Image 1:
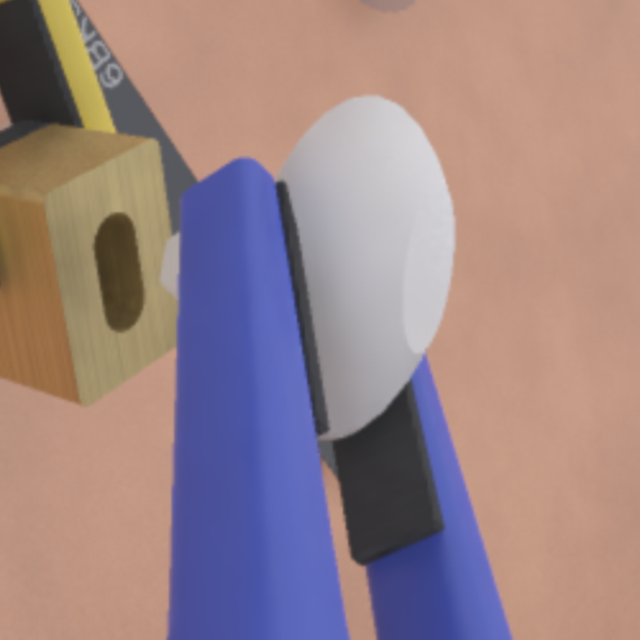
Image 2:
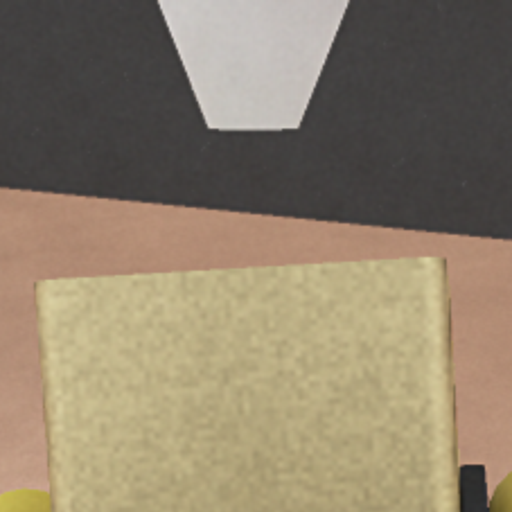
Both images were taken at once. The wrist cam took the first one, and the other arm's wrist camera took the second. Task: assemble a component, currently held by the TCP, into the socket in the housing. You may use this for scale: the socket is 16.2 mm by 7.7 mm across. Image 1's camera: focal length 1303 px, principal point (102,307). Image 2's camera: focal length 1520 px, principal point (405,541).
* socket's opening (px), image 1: (120,273)
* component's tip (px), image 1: (171,263)
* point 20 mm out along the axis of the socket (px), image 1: (247,304)
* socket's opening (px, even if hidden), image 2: (271,290)
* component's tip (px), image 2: (254,128)
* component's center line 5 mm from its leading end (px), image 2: (254,35)
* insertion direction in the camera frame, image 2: [0.06, 0.99, 0.09]
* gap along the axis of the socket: 8.9 mm
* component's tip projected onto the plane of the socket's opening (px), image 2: (264,286)
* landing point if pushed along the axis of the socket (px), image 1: (116,250)
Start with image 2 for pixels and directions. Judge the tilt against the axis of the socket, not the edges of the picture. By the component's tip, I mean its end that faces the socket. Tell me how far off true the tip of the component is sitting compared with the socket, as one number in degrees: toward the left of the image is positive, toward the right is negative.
4°
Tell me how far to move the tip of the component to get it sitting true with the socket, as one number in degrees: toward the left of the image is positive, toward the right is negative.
-4°
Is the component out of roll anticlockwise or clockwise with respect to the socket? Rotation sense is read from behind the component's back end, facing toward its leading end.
clockwise
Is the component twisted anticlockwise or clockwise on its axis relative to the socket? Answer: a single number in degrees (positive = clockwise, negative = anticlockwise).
34
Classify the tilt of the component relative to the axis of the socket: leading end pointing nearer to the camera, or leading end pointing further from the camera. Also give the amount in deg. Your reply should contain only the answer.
further, 13°
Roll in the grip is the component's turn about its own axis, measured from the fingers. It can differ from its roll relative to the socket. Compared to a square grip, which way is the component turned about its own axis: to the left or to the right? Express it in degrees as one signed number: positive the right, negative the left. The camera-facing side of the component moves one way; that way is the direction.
22
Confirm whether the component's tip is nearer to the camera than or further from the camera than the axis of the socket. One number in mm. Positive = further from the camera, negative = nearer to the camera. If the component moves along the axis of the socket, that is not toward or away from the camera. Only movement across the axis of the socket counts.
-3.1
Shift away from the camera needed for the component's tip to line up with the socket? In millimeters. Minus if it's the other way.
3.1
